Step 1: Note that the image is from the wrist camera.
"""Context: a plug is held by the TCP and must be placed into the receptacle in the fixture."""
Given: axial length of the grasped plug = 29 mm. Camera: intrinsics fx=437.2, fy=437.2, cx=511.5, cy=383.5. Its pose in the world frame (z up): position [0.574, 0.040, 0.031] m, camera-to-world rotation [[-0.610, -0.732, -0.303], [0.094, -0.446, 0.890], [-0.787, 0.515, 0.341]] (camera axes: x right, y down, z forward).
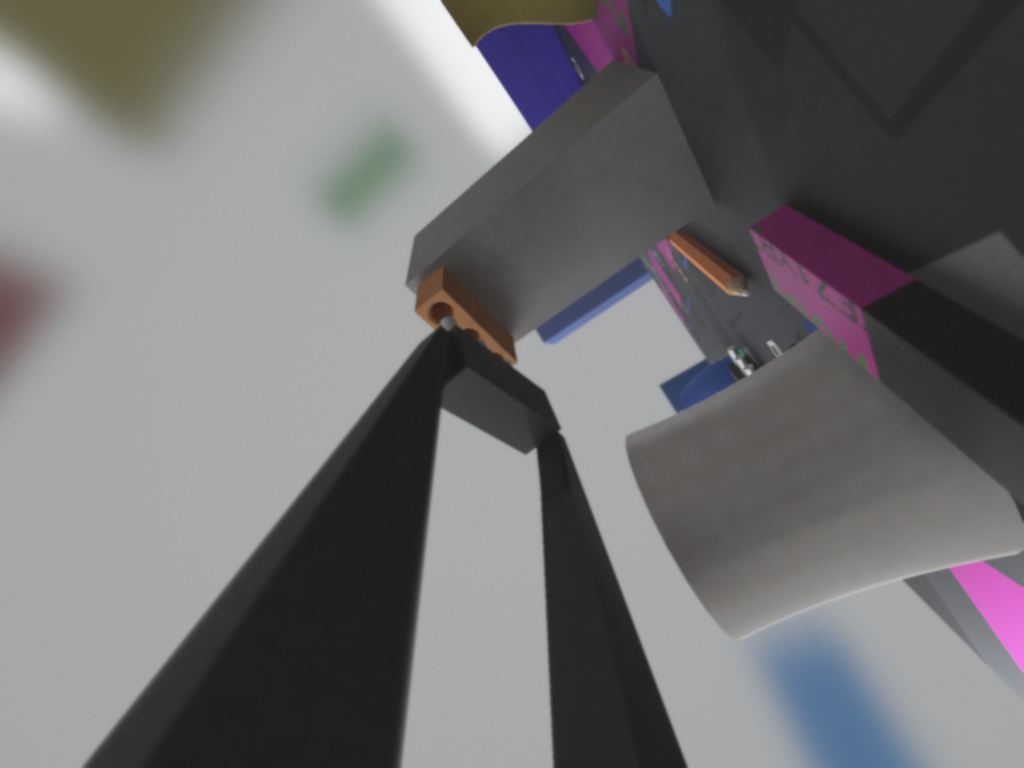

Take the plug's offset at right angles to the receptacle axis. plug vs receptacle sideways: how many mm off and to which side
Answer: 2.6 mm, right

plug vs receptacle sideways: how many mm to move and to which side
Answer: 2.6 mm, left

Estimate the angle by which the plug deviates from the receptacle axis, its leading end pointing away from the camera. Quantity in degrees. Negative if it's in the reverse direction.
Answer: -3

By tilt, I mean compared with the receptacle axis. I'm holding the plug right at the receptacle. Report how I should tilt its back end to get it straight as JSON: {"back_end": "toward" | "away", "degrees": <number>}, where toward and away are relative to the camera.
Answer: {"back_end": "toward", "degrees": 3}

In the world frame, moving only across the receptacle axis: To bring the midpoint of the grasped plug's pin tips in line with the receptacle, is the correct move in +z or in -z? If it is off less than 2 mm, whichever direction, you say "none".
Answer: +z

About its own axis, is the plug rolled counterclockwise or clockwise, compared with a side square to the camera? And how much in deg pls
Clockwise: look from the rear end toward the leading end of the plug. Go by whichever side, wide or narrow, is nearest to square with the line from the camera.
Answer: Counterclockwise, 30°

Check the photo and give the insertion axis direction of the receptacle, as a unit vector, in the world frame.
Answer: [0.30, 0.95, 0.00]

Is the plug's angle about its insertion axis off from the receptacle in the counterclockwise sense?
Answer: Yes.

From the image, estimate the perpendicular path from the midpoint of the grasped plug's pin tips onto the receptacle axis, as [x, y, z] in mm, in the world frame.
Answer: [0.1, 0.0, 3.2]

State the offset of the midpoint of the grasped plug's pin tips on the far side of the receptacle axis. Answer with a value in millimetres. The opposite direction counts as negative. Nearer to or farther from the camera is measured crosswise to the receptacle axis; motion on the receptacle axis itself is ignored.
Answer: -1.9

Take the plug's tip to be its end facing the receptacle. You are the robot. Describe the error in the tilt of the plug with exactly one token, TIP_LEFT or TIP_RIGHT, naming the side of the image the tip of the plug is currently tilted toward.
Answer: TIP_LEFT

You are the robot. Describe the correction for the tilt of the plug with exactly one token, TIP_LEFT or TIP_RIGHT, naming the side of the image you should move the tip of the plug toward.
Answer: TIP_RIGHT

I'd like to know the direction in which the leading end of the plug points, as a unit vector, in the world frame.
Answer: [0.43, 0.90, 0.09]
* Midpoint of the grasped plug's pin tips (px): (477, 345)
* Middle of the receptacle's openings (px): (468, 338)
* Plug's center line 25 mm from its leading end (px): (496, 405)
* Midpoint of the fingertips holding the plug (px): (498, 390)
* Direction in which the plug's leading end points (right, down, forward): [-0.25, -0.67, 0.70]
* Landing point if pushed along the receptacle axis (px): (477, 333)
